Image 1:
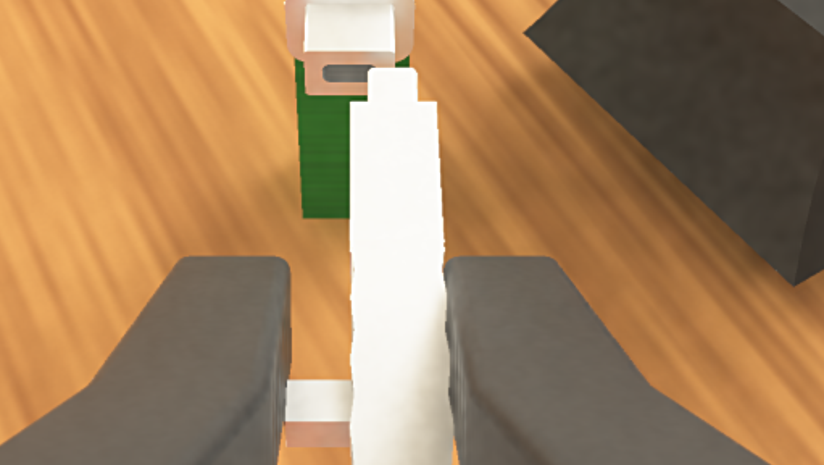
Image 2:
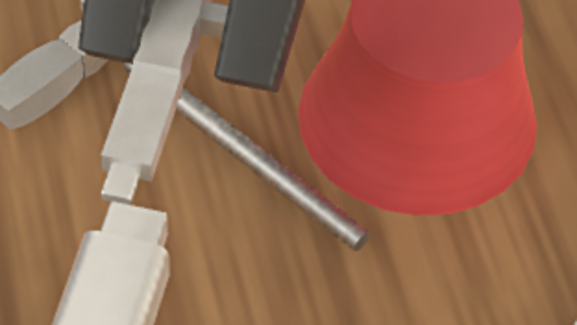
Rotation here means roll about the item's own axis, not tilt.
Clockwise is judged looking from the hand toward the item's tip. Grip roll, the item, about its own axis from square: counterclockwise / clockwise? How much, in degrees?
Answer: 0°
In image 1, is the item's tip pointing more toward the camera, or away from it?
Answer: away
